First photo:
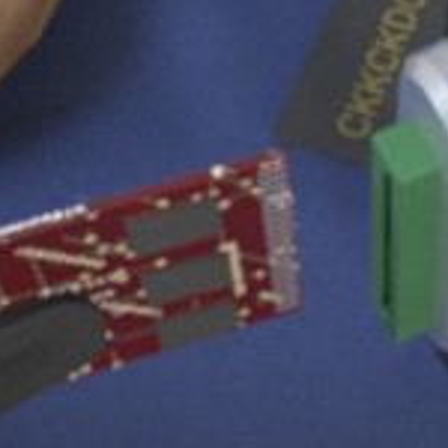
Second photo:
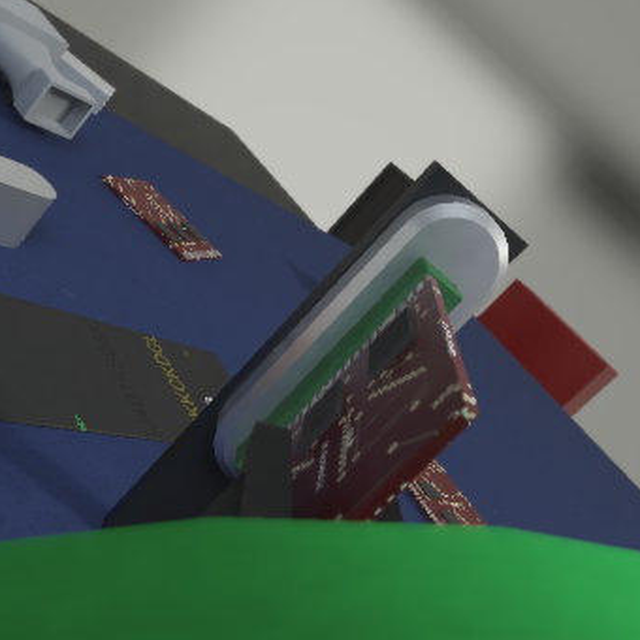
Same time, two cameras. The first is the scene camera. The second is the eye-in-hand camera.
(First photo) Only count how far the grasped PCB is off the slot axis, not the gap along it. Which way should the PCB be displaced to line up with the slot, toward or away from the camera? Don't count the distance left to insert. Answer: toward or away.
away
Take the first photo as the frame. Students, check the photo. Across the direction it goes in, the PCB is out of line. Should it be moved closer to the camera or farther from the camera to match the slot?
Farther
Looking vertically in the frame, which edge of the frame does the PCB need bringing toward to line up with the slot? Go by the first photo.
The bottom edge
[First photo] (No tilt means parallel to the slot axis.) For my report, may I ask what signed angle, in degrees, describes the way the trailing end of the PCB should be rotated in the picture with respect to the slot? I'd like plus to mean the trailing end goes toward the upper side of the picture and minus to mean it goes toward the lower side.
-8.0°
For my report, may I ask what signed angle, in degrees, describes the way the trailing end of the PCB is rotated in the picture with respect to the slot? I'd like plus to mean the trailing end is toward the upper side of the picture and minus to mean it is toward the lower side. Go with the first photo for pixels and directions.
+8.0°
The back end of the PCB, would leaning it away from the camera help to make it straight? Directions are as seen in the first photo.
No
